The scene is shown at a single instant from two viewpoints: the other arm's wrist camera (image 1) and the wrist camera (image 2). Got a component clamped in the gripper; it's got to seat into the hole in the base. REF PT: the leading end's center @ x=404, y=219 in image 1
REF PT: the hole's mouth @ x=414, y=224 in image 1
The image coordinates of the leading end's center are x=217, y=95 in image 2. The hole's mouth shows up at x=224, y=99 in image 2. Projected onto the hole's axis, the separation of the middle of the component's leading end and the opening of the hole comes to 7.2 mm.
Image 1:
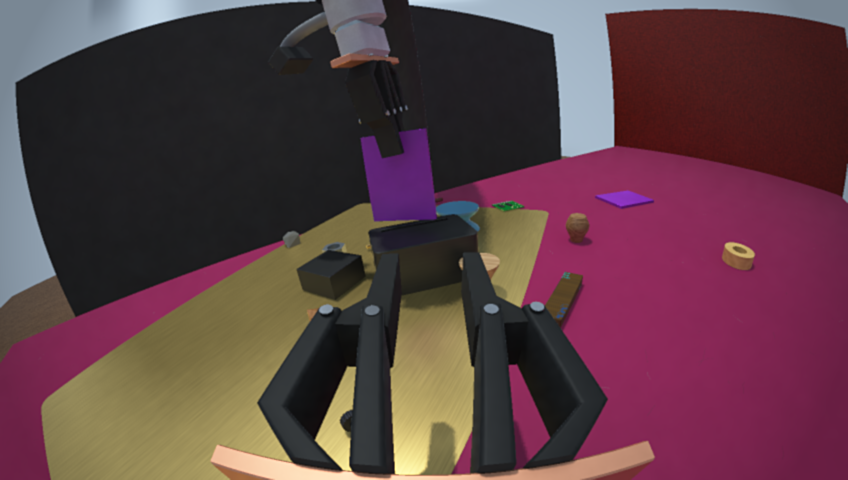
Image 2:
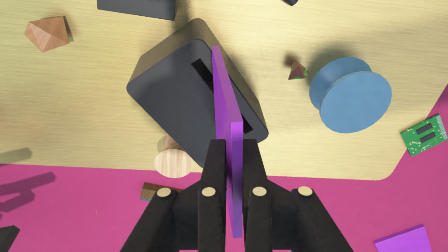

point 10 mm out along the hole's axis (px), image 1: x=413, y=215
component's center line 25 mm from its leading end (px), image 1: x=401, y=195
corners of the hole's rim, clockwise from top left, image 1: x=380, y=230, x=445, y=217, x=447, y=219, x=381, y=232
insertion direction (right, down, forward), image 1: [0.11, 0.92, 0.38]
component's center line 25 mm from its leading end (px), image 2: x=221, y=114
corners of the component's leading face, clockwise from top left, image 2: x=211, y=46, x=218, y=45, x=222, y=135, x=216, y=136
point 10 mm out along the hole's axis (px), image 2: x=225, y=107
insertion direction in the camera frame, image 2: [-0.06, -0.58, 0.81]
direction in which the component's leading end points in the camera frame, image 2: [-0.12, -0.54, 0.83]
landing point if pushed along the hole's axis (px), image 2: x=216, y=89
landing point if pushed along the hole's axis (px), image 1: x=405, y=226

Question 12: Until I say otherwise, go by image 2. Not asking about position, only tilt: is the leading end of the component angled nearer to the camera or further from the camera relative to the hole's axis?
further

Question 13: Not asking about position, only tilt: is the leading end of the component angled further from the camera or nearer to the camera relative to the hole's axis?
further

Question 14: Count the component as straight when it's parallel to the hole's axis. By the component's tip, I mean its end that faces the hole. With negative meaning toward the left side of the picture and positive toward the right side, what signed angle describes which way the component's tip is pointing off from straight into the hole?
-3°

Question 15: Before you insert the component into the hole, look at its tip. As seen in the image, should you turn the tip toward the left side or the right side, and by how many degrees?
The right side, 3 degrees

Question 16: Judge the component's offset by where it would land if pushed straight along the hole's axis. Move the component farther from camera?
Yes

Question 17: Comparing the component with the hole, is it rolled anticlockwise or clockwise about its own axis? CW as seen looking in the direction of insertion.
clockwise

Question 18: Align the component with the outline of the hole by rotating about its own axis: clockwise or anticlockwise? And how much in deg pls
anticlockwise, 31 deg

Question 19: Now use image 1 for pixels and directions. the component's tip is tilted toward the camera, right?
yes

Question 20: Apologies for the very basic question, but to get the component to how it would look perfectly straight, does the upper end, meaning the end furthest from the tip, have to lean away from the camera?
No
